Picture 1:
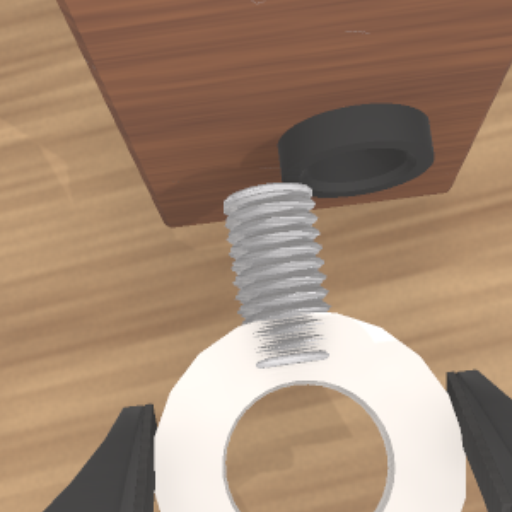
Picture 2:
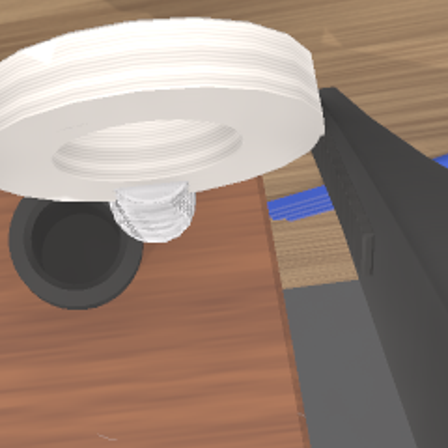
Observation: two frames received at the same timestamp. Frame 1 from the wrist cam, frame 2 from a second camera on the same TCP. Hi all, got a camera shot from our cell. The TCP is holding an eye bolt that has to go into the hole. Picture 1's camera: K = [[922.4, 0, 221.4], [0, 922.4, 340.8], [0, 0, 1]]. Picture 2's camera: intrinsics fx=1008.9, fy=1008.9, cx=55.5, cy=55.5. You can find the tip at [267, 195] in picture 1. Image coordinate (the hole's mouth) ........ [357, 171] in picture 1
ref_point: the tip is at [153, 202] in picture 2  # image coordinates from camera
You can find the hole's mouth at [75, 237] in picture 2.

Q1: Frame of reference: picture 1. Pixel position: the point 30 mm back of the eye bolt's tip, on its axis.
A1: [308, 477]

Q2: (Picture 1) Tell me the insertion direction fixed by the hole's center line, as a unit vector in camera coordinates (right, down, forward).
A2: [-0.11, -0.98, 0.18]

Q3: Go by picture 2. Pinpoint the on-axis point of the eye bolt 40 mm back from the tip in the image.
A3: [137, 75]

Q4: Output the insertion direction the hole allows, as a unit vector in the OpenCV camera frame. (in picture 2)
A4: [0.09, 0.34, 0.94]

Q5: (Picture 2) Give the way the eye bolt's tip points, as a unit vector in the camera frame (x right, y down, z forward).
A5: [0.12, 0.39, 0.91]

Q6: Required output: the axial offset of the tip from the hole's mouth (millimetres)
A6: 0 mm

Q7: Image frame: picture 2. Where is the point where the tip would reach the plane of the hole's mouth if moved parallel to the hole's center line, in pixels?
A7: [153, 203]

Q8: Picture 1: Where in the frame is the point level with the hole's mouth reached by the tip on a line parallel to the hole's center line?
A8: [266, 192]

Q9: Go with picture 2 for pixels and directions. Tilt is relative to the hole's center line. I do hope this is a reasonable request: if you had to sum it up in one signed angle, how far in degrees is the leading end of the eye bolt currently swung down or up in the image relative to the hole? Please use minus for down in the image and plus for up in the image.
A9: -3.1°

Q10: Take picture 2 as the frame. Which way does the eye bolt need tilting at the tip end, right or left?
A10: Left

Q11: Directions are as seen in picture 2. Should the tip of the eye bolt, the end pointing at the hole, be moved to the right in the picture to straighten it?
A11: No

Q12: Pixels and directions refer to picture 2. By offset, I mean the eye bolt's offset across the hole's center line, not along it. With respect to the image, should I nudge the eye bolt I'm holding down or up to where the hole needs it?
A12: down

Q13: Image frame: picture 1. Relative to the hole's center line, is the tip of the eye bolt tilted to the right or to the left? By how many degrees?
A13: left, 1.3 degrees
